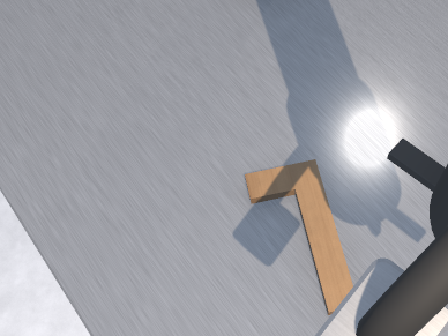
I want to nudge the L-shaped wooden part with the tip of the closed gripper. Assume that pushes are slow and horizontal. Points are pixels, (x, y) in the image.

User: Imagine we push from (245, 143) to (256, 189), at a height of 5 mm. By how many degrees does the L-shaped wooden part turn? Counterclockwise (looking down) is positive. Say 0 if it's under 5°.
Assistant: 7
